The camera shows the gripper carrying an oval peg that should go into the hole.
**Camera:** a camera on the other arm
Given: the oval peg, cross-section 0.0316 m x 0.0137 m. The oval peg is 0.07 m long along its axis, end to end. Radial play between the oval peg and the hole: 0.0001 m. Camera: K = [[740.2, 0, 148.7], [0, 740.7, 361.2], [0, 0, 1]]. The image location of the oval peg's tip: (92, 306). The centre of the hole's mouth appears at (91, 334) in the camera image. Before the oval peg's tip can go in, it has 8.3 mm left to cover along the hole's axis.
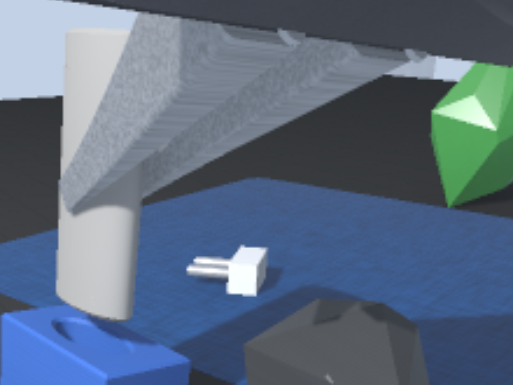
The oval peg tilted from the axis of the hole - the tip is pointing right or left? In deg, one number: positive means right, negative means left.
0
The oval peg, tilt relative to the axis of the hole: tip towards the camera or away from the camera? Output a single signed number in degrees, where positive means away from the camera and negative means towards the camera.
0
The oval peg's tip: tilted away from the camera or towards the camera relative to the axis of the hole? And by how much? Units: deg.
0°
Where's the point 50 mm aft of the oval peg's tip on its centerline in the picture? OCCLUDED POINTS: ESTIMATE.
(103, 115)
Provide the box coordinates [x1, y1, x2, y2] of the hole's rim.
[54, 318, 130, 353]
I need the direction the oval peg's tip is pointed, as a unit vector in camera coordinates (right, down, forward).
[-0.08, 0.93, 0.36]
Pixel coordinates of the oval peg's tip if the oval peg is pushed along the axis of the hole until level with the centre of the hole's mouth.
(91, 334)
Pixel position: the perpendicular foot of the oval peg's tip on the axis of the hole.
(93, 306)
